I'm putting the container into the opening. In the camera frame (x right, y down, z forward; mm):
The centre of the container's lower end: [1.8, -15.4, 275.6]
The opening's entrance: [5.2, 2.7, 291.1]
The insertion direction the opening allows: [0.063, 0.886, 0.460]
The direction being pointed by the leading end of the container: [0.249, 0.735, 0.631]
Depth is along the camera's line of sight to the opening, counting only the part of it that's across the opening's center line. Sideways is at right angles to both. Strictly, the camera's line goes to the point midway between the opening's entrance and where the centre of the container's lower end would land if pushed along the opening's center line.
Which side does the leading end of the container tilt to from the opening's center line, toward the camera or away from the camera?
away
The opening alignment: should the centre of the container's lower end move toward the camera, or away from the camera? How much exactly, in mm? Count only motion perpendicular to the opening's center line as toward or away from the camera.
away, 5.4 mm
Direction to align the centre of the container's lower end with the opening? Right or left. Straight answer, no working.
right
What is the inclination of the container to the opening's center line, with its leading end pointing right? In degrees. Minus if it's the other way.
11.1
